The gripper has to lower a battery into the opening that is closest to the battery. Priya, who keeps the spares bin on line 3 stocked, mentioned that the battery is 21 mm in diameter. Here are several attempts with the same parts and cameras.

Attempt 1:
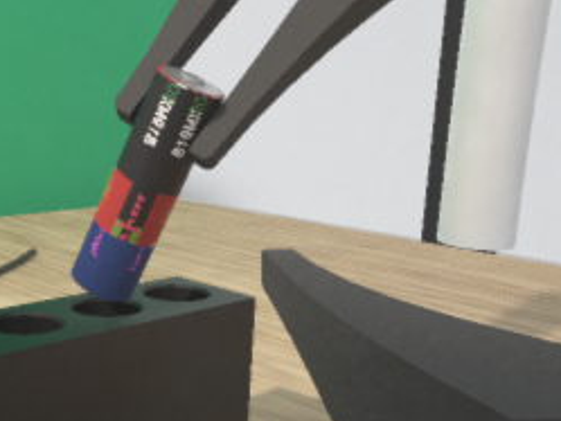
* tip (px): (101, 283)

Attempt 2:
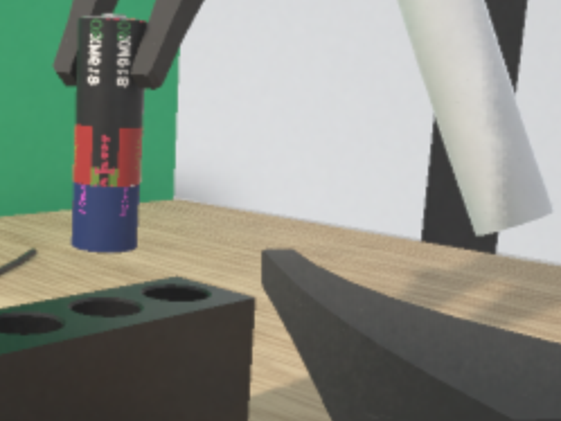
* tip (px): (104, 246)

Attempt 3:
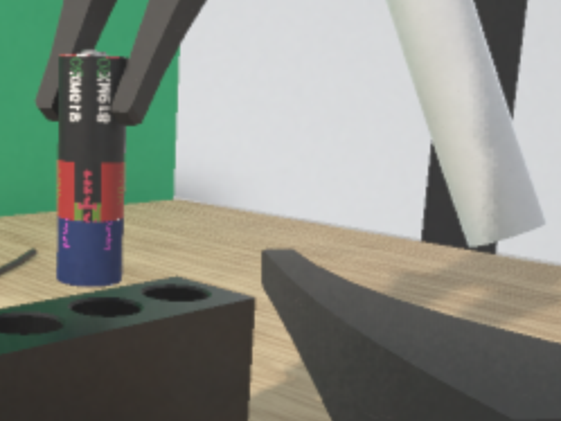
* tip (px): (89, 280)

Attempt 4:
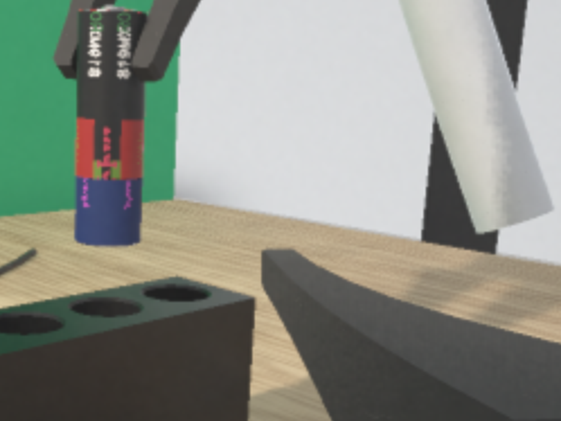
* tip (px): (107, 241)

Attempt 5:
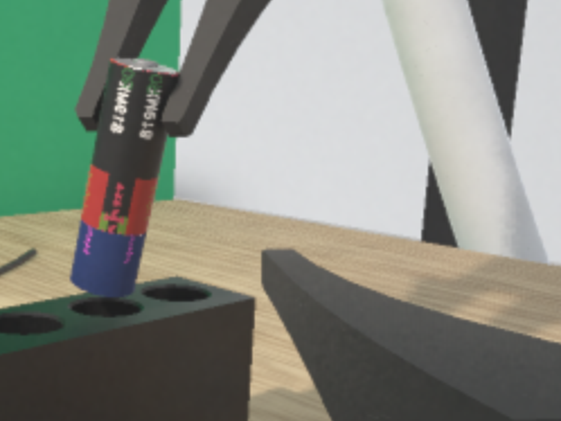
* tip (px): (102, 284)

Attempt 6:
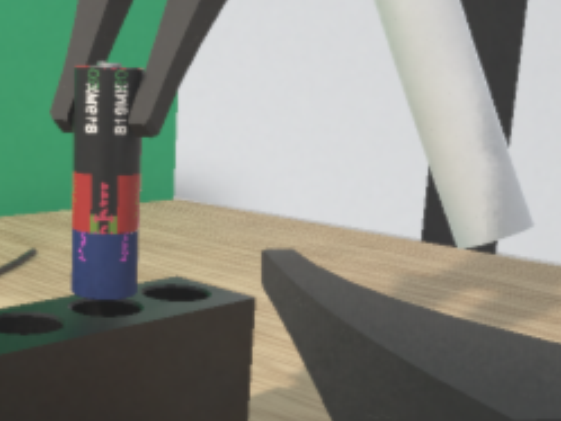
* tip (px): (104, 292)

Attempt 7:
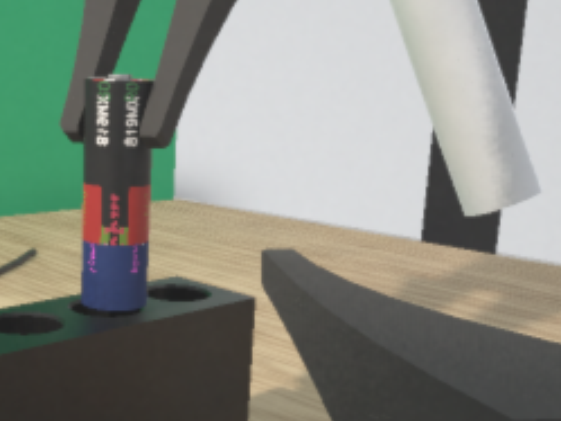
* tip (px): (114, 303)

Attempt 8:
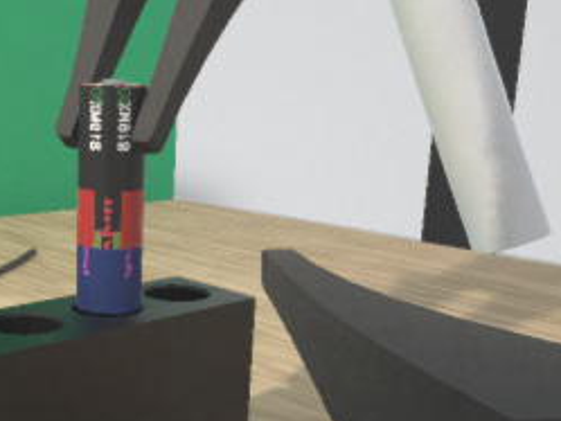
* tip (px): (108, 305)
